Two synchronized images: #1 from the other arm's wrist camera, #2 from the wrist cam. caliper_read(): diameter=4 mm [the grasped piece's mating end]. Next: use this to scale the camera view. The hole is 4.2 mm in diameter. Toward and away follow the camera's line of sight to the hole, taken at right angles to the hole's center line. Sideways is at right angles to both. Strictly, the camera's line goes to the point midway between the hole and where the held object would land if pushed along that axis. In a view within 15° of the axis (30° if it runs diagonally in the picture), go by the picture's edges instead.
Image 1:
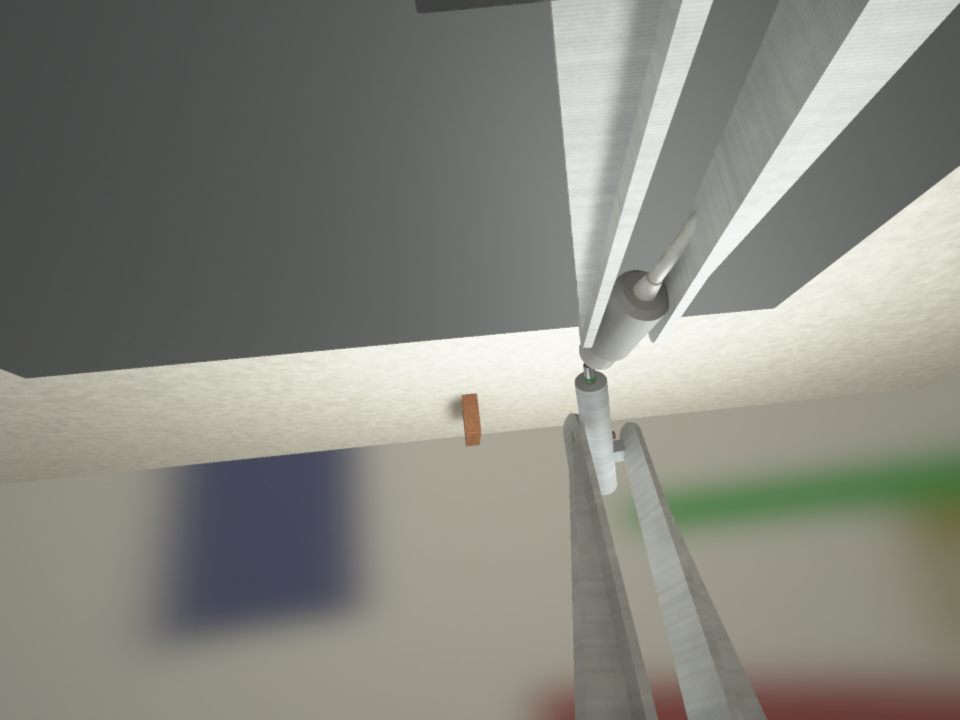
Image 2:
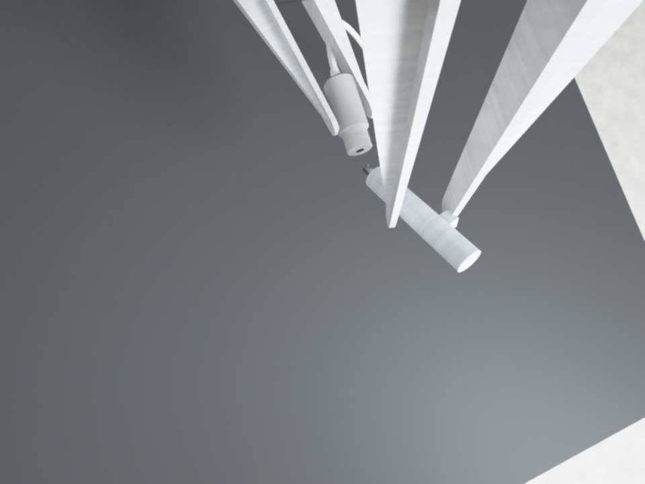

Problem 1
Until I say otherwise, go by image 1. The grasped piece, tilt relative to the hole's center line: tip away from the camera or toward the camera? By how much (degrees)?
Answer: away, 11 degrees
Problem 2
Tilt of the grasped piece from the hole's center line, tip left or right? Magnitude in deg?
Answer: left, 32 degrees
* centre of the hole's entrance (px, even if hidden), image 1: (597, 352)
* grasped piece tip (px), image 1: (588, 364)
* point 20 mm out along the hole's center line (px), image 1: (579, 375)
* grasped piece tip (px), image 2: (365, 167)
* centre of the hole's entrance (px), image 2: (360, 150)
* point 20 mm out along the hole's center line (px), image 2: (372, 188)
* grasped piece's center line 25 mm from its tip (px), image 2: (398, 197)
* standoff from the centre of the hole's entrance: 9.3 mm
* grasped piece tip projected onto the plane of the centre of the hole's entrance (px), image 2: (360, 150)
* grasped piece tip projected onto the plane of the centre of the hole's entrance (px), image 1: (597, 353)
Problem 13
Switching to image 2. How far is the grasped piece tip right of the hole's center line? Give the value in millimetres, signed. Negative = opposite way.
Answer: 0.0
